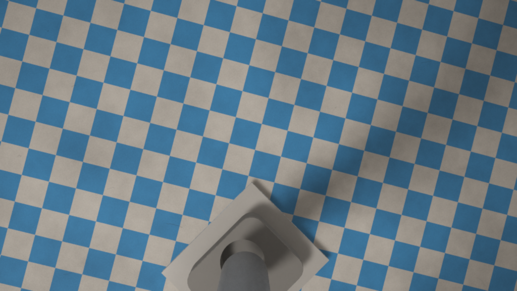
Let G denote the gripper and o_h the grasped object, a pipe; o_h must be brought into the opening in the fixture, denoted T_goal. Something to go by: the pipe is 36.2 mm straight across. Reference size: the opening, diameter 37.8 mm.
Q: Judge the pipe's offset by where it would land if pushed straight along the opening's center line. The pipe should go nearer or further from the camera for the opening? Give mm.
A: Nearer, 1.4 mm.
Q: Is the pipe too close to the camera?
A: No.
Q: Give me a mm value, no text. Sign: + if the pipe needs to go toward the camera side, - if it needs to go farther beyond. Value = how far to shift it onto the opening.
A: 1.4
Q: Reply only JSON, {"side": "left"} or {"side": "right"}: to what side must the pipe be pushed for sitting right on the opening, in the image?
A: {"side": "left"}
